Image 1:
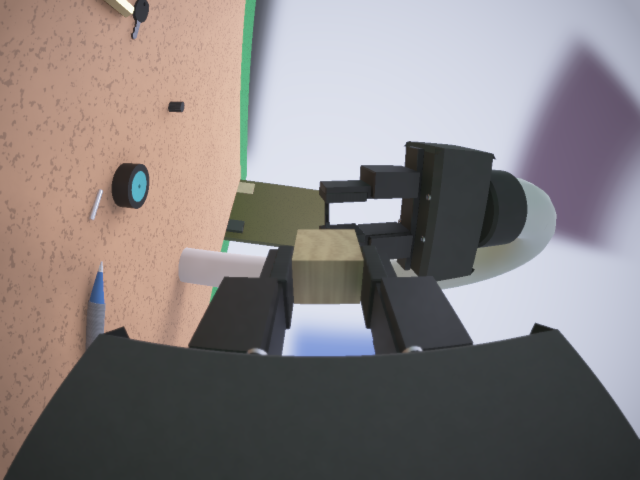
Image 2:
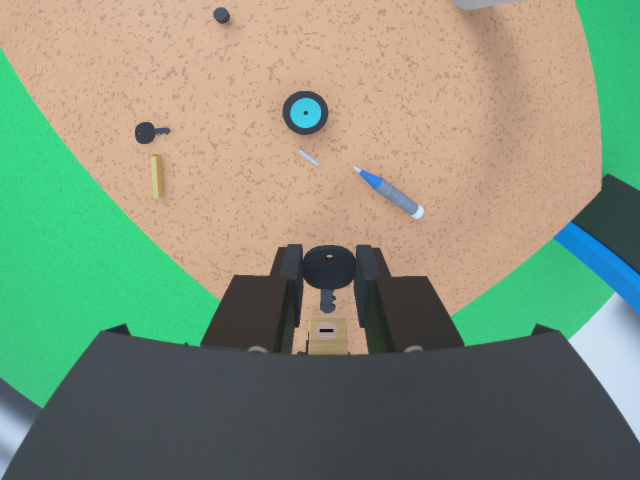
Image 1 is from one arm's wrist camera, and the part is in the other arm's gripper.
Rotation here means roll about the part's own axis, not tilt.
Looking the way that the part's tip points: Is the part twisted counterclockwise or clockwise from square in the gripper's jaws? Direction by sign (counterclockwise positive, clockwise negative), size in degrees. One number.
0
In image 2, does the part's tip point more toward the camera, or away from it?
away
